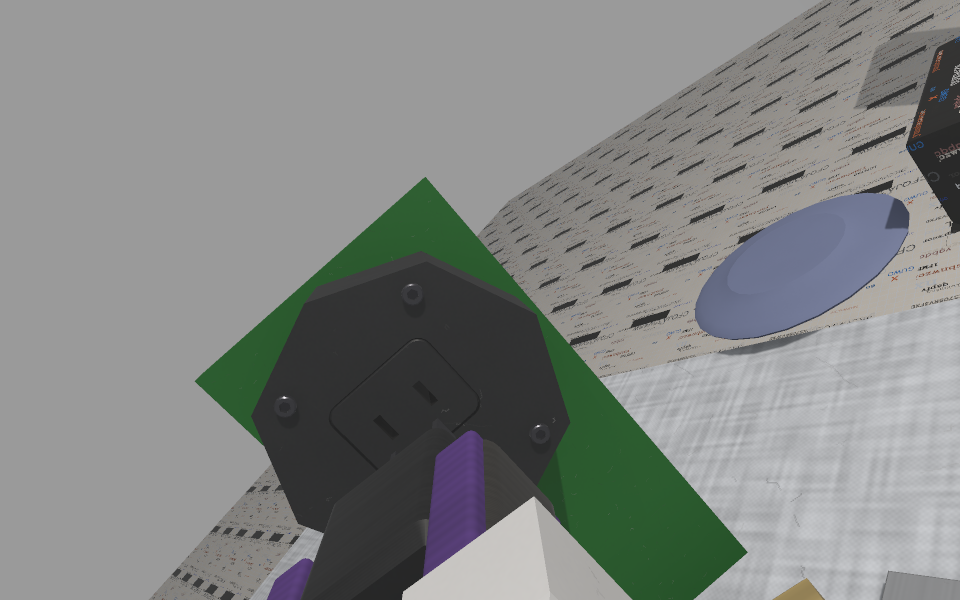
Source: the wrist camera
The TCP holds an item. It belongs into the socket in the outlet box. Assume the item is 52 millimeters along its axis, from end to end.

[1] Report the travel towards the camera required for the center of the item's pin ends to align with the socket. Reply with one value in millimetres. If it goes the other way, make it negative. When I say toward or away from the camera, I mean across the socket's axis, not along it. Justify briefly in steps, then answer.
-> Leading end at [423, 445], socket at [405, 410]
Gap along the axis ≈ 10.7 mm
Pushed straight in, it lands at [421, 427]
Its miss has a component of 18.7 px farther from the camera
Scale that way ≈ 3.88 px/mm
Offset = 18.7 / 3.88 = 4.8 mm
So: 4.8

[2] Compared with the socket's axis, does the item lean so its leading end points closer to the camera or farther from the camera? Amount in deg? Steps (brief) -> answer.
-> Leading end at [423, 445]
30 mm back along its center line: [411, 527]
If it were straight, that would be at [432, 511]
The difference has a component of 14.3 px farther from the camera
At about 5.04 px/mm, that's 14.3 / 5.04 = 2.8 mm
Its tail end leans asin(2.8 / 30) = 5° that way, so its leading end points closer to the camera
So: Closer, 5°

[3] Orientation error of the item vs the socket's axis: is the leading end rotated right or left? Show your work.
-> Leading end at [423, 445]
30 mm back along its center line: [411, 527]
If it were straight, that would be at [432, 511]
The difference has a component of 22.5 px left
At about 5.54 px/mm, that's 22.5 / 5.54 = 4.1 mm
Its tail end leans asin(4.1 / 30) = 8° that way, so its leading end points right
So: Right

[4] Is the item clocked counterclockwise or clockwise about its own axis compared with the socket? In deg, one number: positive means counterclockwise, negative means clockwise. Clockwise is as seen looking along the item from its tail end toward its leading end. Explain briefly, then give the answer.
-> Across its leading end, its midline runs from [414, 435] to [432, 454]
Matched to the socket, that would run from [414, 435] to [432, 454]
So it's rolled about 0°
So: 0

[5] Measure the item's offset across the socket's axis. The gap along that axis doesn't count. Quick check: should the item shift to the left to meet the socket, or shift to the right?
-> It should shift to the left.

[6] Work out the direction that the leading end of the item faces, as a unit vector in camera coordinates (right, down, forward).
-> [-0.01, -0.28, 0.96]
